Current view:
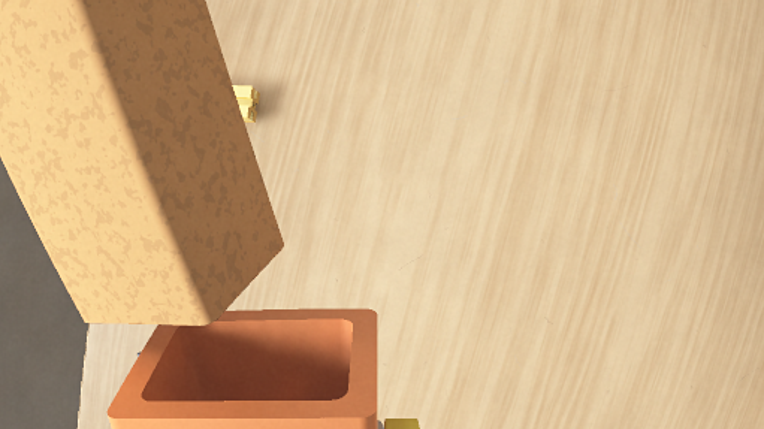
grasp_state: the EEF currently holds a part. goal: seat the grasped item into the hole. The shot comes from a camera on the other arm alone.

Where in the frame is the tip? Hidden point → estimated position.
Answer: x=181, y=282
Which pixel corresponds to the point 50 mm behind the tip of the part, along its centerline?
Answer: x=83, y=44
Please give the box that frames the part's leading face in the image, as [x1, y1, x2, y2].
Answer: [80, 243, 289, 327]
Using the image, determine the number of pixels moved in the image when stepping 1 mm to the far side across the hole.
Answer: 2.7
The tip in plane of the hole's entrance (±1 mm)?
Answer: no
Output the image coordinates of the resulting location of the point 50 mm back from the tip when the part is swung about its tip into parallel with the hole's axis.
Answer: x=150, y=25
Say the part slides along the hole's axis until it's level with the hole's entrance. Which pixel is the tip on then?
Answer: x=189, y=328
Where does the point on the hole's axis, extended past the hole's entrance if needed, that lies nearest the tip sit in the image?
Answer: x=246, y=306
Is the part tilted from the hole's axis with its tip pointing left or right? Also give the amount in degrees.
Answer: right, 13 degrees
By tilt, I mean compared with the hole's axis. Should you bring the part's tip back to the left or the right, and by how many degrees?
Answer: The left, 13°
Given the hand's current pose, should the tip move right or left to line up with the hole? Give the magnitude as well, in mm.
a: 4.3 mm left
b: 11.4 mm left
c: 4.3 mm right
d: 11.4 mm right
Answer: d
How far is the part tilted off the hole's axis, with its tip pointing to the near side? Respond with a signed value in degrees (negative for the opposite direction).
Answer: -2
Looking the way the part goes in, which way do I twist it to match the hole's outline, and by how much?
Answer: Counterclockwise, 23°
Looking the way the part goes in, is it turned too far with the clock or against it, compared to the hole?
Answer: With it
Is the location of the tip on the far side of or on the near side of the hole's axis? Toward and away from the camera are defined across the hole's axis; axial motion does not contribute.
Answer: far side
